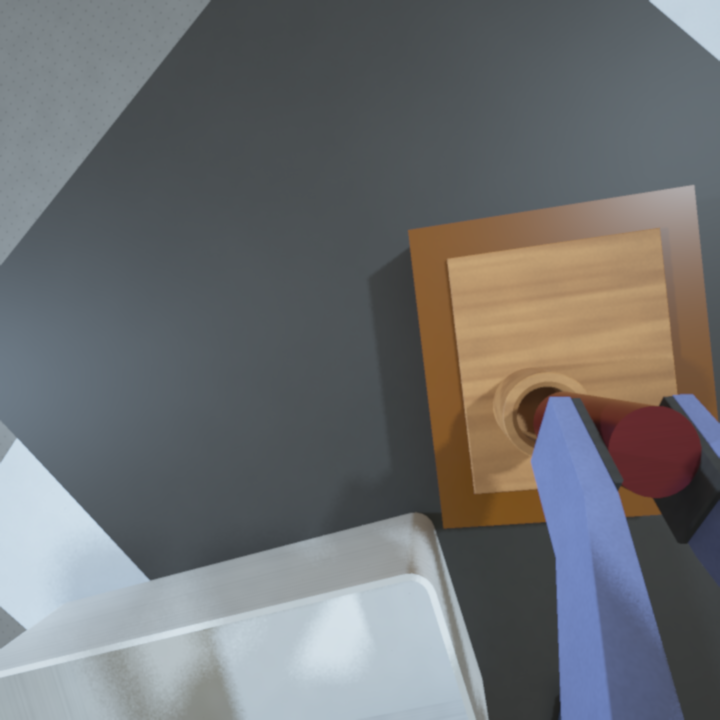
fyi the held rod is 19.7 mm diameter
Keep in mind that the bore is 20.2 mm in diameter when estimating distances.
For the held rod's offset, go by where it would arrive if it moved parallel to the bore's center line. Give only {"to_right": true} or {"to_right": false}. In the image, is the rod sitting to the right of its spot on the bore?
{"to_right": true}

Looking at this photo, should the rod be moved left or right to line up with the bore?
It should be moved left.

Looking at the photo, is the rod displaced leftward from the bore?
No

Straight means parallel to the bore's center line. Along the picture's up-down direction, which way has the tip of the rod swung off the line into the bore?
Downward

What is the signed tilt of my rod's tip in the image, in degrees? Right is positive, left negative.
-7.1°

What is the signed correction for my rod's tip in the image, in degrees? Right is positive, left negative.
7.1°

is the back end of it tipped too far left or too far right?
right
